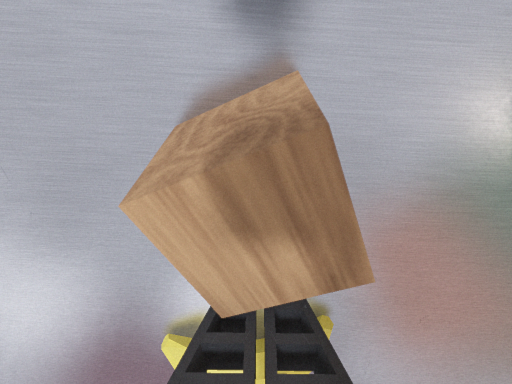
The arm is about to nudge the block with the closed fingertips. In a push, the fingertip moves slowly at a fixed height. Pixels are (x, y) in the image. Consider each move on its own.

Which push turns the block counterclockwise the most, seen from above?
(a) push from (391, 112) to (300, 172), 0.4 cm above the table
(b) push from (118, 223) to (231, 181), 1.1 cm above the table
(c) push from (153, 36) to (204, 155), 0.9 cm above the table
(c)

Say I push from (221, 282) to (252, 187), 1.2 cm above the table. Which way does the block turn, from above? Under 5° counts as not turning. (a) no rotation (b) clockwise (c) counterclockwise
b

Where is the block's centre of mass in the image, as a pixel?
(260, 192)
